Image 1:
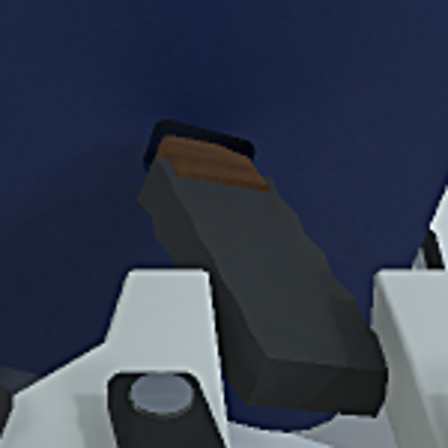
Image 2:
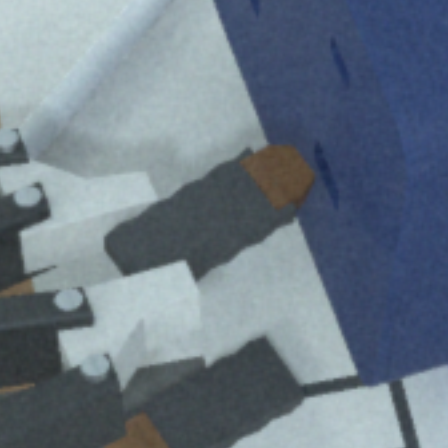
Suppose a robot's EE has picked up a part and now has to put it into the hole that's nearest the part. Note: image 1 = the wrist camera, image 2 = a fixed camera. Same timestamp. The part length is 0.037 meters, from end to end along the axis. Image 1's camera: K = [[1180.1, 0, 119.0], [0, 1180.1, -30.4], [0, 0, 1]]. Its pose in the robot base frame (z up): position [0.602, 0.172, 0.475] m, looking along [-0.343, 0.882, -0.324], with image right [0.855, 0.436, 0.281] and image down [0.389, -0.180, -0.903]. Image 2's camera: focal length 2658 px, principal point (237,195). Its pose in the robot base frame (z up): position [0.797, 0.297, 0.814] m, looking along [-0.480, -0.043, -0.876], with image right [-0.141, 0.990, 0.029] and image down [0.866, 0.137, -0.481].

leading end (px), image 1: (186,155)
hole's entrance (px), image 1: (198,157)
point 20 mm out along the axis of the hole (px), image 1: (210,255)
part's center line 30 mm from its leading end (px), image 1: (292,334)
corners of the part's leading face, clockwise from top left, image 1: (164,134), (220,144), (206,175), (151,165)
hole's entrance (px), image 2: (326,175)
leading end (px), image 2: (303,164)
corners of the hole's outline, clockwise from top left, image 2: (316,135), (339,194), (337,215), (313,156)
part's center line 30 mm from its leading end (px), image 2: (159,252)
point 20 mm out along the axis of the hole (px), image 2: (216,206)
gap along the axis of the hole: 3.6 mm
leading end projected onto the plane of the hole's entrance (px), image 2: (323,159)
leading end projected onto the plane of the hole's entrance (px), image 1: (184,139)
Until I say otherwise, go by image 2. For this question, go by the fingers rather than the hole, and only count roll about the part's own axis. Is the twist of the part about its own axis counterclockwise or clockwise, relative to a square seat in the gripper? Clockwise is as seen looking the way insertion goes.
clockwise
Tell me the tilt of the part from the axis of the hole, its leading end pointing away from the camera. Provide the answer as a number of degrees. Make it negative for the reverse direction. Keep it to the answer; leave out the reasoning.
8
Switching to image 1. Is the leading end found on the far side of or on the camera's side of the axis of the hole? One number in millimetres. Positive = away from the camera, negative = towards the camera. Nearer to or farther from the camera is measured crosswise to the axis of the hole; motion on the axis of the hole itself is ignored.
-2.5
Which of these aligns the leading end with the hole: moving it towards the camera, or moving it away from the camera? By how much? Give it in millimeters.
away, 2.5 mm
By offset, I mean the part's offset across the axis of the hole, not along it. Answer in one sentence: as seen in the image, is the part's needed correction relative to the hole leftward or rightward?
Its needed correction is rightward.
